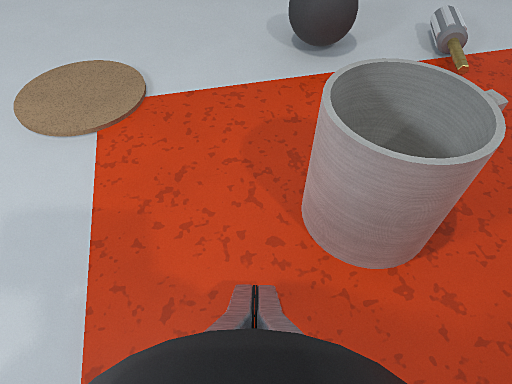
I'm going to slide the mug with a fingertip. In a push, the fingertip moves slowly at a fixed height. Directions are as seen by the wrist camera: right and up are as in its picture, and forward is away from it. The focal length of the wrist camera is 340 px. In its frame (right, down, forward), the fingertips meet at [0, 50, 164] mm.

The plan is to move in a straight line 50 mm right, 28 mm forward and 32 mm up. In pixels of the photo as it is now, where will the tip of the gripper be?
[344, 223]

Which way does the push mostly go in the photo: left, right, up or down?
right

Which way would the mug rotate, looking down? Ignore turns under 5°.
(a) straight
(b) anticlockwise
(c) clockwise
a

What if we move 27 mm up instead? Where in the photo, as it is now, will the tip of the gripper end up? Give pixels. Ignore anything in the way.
[254, 240]
